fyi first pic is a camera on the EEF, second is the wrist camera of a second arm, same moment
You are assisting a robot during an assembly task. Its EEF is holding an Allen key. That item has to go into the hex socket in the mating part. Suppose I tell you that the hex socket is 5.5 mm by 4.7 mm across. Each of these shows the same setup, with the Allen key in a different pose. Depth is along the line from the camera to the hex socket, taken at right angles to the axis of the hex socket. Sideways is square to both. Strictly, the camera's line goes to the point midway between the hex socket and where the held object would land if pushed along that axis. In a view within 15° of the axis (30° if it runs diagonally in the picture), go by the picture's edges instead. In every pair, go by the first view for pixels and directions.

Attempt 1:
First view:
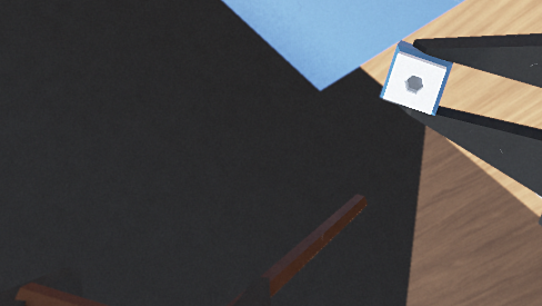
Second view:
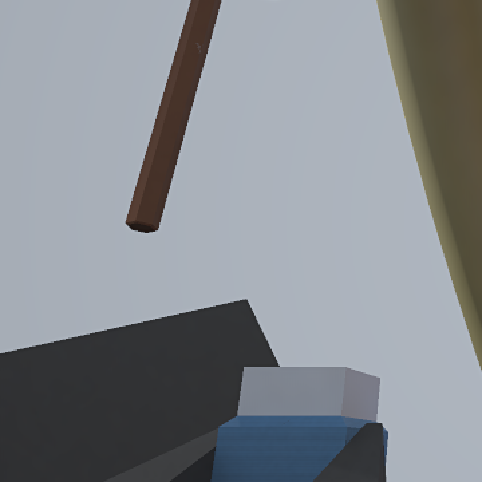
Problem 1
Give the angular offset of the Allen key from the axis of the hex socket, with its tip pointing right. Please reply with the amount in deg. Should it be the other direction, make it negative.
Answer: +8
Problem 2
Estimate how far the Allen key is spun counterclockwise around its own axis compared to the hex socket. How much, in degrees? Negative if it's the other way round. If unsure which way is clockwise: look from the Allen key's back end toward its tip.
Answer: +7
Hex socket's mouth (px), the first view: (414, 84)
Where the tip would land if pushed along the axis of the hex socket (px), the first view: (370, 178)

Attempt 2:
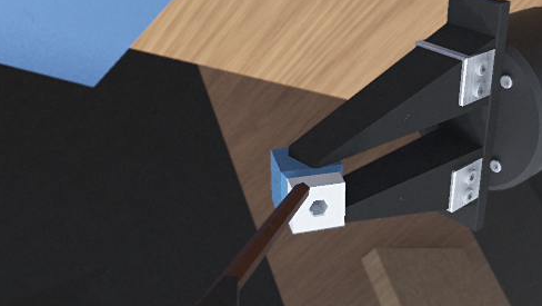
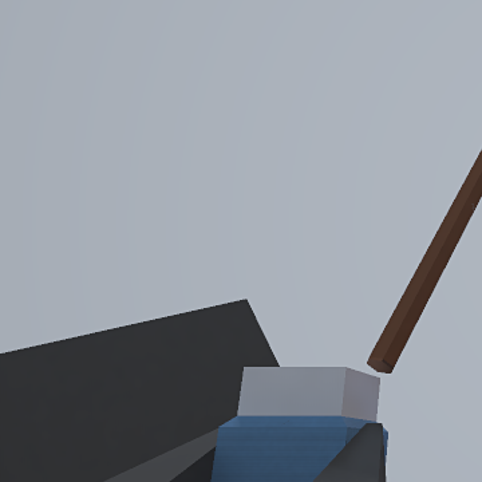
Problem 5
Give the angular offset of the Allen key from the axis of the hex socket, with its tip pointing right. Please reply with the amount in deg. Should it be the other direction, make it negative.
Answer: +19
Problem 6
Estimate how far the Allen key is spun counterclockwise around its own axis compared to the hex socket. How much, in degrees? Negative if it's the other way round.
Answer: +22
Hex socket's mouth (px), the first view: (319, 208)
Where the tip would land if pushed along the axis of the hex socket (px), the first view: (301, 187)

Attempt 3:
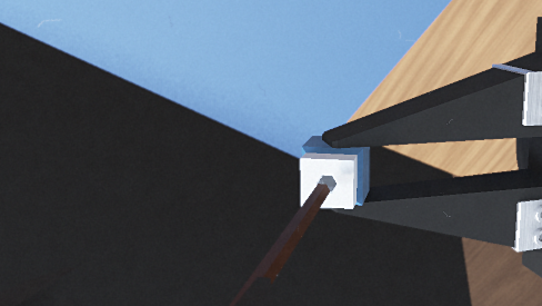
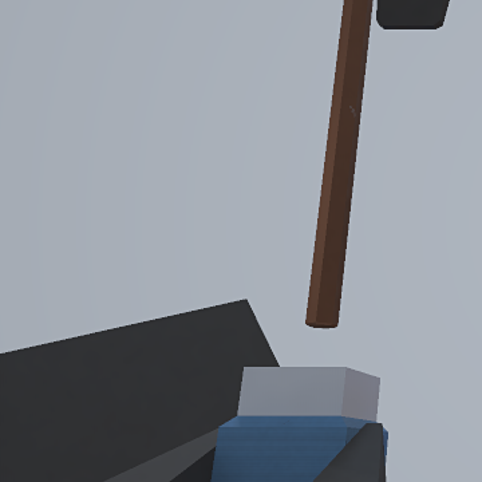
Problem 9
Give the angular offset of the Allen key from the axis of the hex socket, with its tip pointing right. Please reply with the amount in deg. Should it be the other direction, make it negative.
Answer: 0
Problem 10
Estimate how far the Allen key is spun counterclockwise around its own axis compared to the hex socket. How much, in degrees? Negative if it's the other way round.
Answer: 0
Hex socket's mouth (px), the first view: (327, 183)
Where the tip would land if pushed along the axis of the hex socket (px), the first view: (327, 183)

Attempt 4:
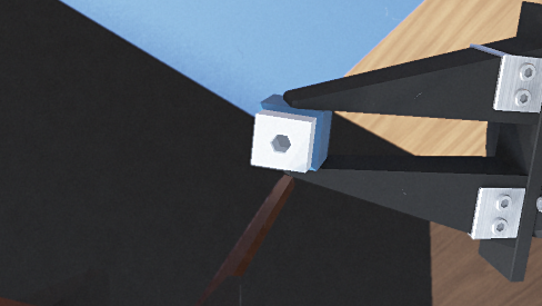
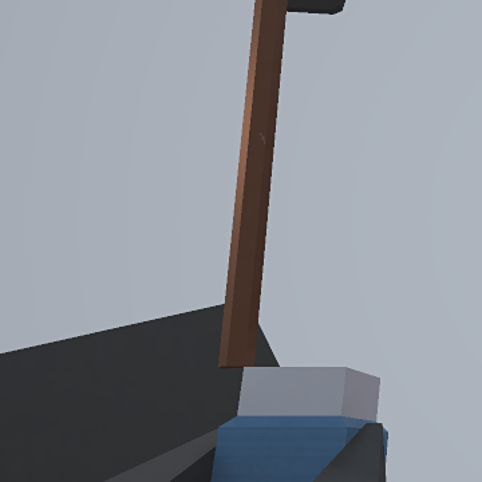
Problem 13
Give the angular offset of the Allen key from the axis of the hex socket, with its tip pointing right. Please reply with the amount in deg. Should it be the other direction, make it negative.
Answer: -3
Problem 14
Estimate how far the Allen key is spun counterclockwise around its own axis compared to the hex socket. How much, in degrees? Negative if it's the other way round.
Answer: -7
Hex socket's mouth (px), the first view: (281, 143)
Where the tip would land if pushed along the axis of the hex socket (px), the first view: (287, 181)

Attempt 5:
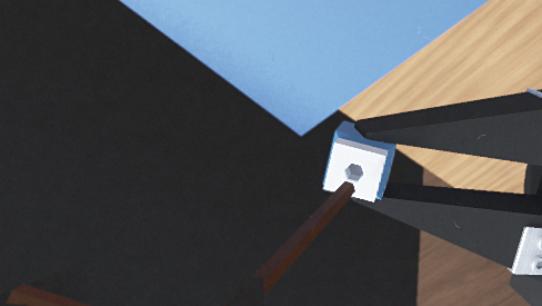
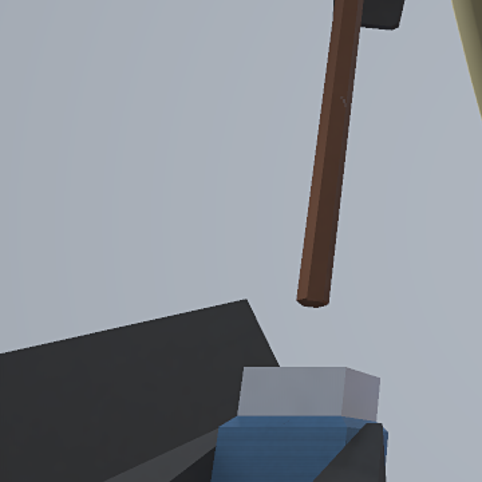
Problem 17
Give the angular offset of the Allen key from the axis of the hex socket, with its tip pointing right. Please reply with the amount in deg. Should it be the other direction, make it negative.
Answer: +5
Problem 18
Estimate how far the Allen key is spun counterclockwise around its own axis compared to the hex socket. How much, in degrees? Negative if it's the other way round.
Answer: +1
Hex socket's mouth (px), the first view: (354, 172)
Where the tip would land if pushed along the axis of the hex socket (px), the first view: (353, 178)

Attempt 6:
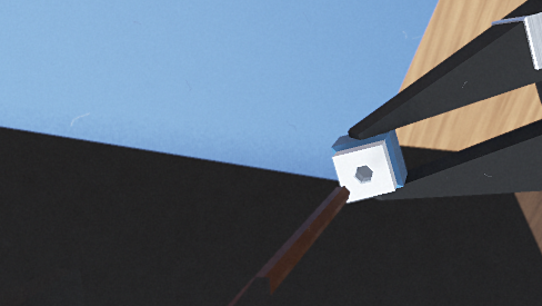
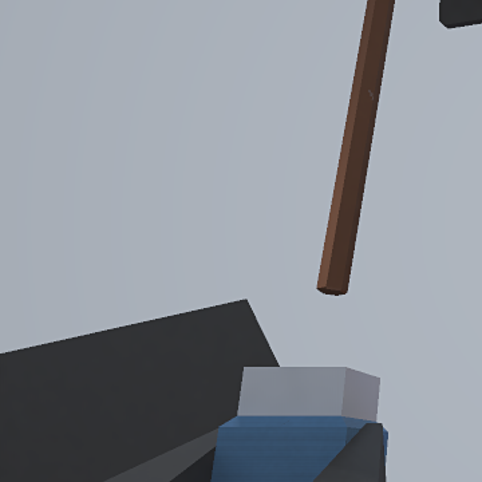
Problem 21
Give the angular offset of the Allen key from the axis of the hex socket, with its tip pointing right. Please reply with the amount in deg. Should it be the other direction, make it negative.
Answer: +4
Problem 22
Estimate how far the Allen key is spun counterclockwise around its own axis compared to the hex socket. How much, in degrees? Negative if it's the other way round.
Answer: -2
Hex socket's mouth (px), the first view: (363, 174)
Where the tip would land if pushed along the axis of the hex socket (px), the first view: (350, 180)
